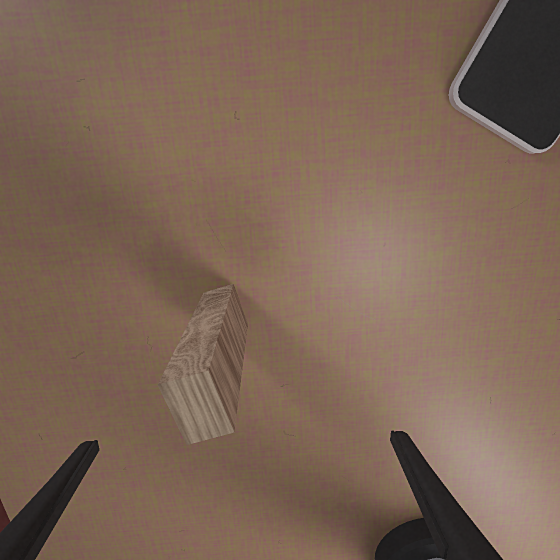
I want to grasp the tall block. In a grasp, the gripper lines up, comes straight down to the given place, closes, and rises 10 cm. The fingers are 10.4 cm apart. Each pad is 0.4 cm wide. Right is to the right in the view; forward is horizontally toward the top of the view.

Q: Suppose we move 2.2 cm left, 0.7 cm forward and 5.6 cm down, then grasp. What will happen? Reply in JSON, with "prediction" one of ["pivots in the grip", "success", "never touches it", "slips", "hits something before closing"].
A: {"prediction": "success"}

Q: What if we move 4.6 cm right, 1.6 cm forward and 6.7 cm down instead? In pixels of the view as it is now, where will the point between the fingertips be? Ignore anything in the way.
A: [340, 318]

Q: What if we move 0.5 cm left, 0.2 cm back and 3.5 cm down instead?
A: [239, 385]
